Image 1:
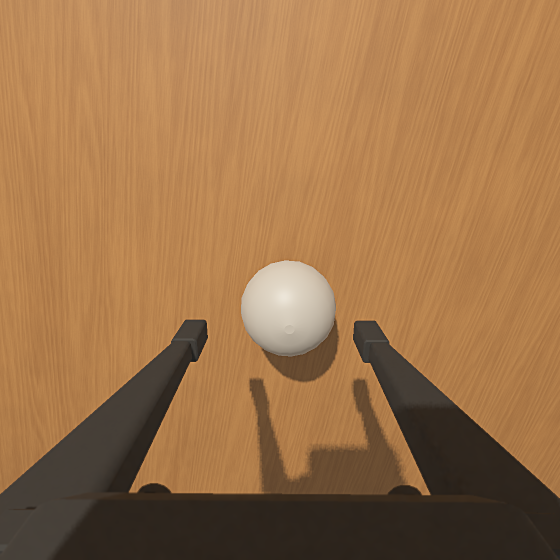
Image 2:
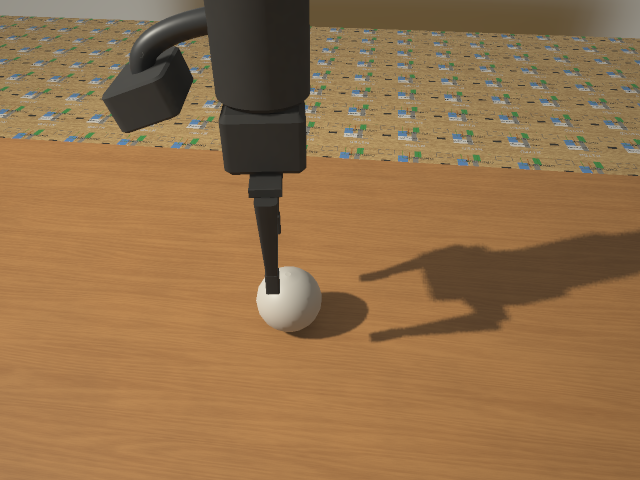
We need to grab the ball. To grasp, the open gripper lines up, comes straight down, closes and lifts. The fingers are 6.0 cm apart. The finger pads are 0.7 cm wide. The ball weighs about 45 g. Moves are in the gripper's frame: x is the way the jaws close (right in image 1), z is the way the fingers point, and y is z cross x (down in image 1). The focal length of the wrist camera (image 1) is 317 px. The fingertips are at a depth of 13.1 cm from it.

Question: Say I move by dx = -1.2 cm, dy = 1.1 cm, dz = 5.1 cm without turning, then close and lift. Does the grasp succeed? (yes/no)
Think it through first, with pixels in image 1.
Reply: Open fingertips: (208, 306) and (312, 306)
Their height above the table: 2.1 cm
Way in: a finger hits the ball at (319, 323).
Answer: no
